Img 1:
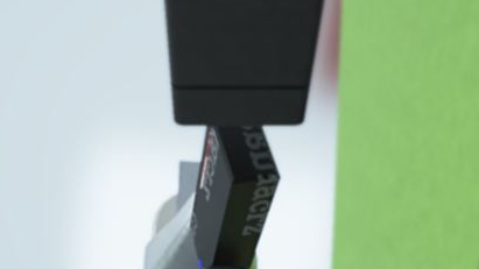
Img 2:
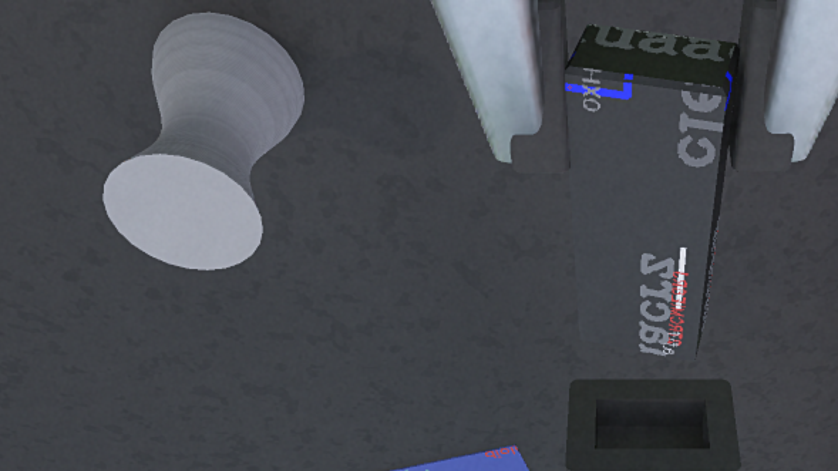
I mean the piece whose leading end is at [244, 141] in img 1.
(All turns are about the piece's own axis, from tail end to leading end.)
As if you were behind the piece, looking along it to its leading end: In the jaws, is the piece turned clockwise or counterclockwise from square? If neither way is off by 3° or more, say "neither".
Clockwise
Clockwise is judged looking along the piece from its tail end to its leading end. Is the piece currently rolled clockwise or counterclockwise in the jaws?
Clockwise
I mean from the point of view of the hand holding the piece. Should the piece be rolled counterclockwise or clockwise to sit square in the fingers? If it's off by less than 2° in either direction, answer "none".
Counterclockwise
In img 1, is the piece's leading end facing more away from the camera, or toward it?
Toward
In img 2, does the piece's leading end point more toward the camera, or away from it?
Away
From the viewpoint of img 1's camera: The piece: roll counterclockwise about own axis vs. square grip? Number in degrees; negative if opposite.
14
